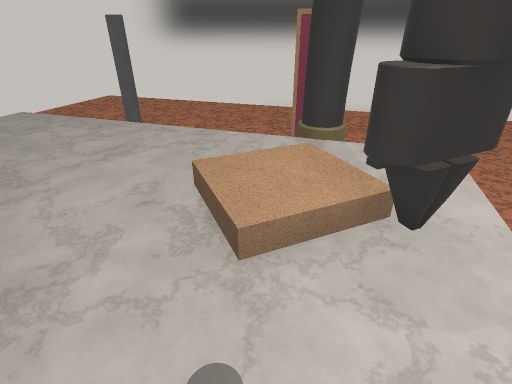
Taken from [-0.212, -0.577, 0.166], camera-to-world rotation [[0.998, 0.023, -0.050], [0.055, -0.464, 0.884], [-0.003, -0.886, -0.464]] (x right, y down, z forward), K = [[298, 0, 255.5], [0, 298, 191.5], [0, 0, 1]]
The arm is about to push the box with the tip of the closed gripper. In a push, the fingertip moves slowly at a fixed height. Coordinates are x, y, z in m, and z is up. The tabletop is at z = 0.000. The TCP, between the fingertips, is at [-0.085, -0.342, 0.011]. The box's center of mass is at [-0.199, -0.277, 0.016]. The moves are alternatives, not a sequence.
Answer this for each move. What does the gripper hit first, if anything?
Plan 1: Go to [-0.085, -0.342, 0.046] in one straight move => Nothing
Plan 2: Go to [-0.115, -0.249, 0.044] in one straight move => The box
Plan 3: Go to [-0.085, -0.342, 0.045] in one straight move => Nothing
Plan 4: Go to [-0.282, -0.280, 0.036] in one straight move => The box
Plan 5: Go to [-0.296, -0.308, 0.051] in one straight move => The box
